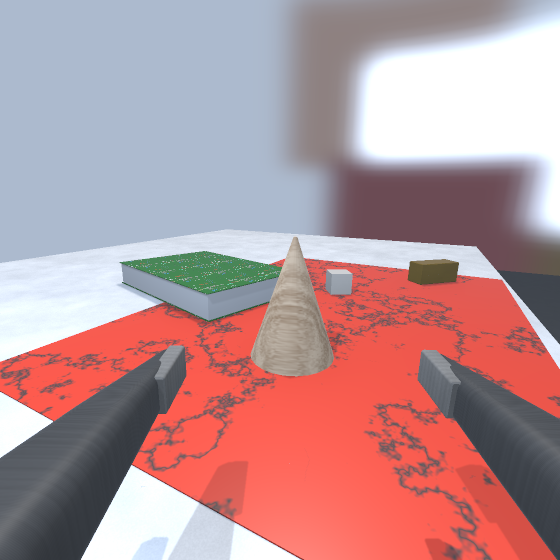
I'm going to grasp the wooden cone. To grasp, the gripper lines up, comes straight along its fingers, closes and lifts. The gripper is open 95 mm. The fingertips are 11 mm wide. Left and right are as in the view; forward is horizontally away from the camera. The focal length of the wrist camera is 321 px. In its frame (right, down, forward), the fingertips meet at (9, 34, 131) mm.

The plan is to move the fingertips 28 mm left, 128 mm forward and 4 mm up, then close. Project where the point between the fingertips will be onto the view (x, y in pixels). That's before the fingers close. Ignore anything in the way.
(256, 276)

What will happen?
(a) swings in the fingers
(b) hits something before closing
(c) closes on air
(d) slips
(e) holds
e

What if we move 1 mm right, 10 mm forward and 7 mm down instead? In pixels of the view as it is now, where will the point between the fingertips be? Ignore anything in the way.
(301, 365)

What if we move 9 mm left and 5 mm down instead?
(280, 372)
